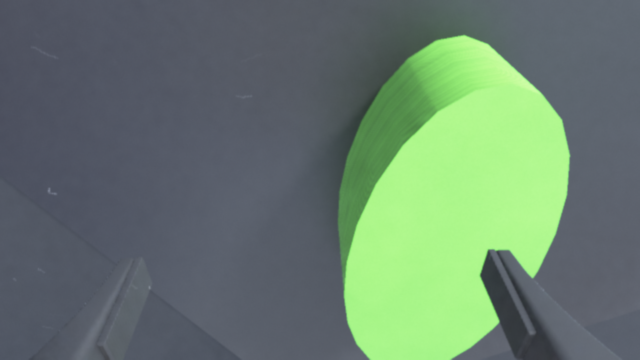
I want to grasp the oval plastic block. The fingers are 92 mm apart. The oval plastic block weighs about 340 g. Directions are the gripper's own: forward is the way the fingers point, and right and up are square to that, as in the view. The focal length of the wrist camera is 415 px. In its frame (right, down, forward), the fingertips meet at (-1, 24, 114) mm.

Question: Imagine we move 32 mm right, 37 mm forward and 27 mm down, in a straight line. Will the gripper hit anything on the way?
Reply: Yes

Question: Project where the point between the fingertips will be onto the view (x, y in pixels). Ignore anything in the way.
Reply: (398, 239)

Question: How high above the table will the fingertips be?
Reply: 37 mm

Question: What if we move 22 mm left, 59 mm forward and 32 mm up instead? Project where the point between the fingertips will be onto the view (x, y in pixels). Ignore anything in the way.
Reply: (249, 73)

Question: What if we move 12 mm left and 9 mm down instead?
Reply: (276, 287)

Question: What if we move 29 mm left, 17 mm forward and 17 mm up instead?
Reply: (212, 181)

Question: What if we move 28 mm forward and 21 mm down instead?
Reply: (316, 246)
